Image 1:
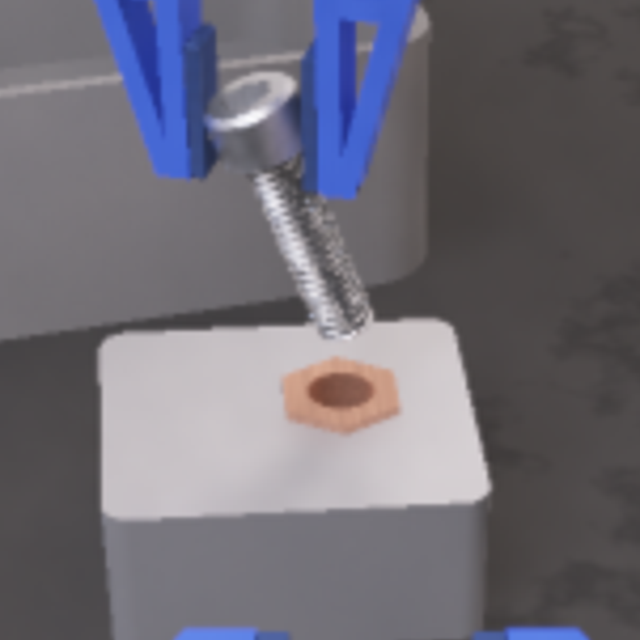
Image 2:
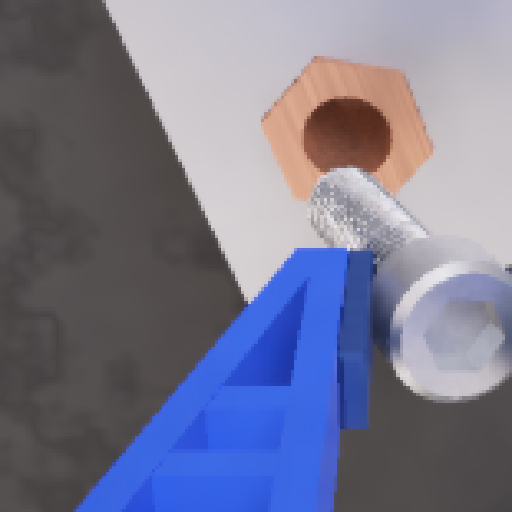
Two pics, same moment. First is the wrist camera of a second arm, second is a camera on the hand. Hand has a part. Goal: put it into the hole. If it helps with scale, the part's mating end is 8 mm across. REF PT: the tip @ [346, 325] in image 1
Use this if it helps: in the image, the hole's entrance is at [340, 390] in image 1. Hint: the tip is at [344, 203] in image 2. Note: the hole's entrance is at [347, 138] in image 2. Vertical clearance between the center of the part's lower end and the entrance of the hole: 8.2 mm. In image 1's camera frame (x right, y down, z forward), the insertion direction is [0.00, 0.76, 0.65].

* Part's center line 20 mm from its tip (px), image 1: [292, 200]
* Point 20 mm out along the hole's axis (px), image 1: [339, 259]
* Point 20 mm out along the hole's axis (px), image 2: [335, 224]
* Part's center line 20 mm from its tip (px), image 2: [405, 271]
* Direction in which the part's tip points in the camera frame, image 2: [-0.33, -0.36, 0.87]
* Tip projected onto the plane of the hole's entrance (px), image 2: [348, 169]
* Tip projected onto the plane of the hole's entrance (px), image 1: [346, 377]
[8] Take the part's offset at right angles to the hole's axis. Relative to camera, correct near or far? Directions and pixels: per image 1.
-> Near
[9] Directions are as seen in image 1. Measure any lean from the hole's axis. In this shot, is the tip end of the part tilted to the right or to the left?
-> It's tilted to the right.
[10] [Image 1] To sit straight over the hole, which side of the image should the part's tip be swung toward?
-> Left
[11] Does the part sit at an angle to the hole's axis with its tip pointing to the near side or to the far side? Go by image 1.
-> Far side
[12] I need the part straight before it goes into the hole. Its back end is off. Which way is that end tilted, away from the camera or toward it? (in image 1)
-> Toward the camera.
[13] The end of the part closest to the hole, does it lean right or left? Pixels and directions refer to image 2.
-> It leans left.
